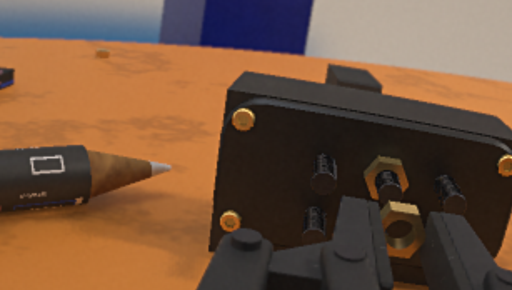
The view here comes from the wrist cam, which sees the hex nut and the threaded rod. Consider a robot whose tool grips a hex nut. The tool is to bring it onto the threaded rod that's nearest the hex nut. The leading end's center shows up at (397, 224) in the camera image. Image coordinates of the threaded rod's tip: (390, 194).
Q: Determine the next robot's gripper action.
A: It's lined up and straight, so push it straight on.
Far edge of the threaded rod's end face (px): (393, 206)
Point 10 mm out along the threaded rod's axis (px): (394, 210)
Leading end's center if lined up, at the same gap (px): (397, 224)
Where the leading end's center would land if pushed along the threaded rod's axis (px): (390, 195)
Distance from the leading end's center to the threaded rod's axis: 0.1 mm
